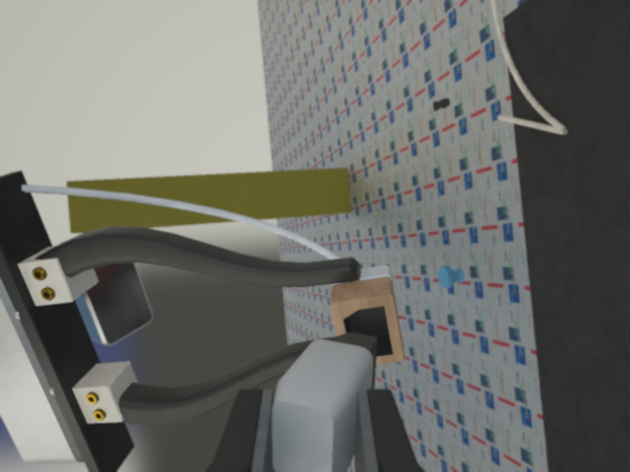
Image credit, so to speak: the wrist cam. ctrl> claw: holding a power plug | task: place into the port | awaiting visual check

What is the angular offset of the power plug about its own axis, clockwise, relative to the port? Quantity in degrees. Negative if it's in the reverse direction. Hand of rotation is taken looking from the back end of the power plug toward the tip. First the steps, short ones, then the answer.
Across its tip, its midline runs from [332, 356] to [376, 365]
Matched to the port, that would run from [332, 360] to [375, 360]
So it's rolled about 12° clockwise
=> 12
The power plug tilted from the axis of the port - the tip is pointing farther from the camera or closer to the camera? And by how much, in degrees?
Farther, 6°
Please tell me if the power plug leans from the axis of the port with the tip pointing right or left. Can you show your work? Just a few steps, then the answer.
Tip at [353, 360]
30 mm back along its center line: [315, 421]
If it were straight, that would be at [352, 439]
The difference has a component of 36.5 px left
At about 4.54 px/mm, that's 36.5 / 4.54 = 8.0 mm
Its back end leans asin(8.0 / 30) = 15° that way, so its tip points right
=> Right
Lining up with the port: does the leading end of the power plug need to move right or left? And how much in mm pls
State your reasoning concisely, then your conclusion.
Tip at [353, 360], port at [367, 333]
Gap along the axis ≈ 16.5 mm
Pushed straight in, it lands at [354, 329]
Its miss has a component of 13.2 px left
Scale that way ≈ 3.28 px/mm
Offset = 13.2 / 3.28 = 4.0 mm
=> Right, 4.0 mm
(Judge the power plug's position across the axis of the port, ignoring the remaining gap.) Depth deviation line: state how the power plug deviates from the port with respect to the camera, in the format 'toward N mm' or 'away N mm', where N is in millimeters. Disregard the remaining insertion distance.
toward 1.4 mm
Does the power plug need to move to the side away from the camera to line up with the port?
Yes
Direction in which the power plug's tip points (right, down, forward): [0.35, -0.23, 0.91]
